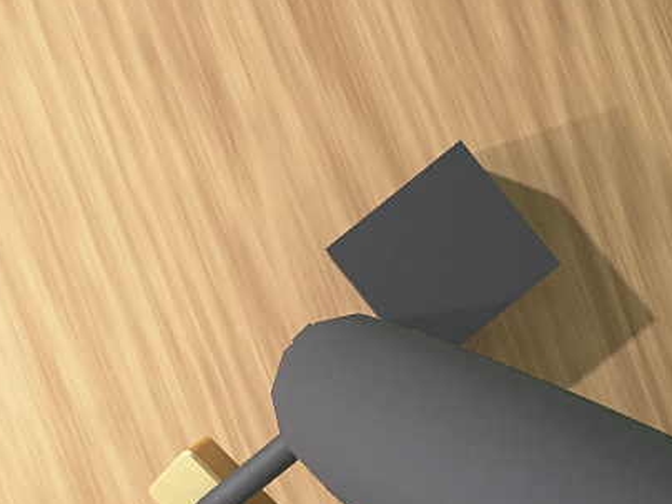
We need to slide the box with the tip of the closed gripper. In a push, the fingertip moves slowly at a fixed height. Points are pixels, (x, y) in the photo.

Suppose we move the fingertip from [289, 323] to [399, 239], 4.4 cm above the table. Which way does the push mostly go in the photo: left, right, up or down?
right

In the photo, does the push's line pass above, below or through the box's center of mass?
Above it

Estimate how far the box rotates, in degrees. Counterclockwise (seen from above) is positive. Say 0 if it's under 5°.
-20
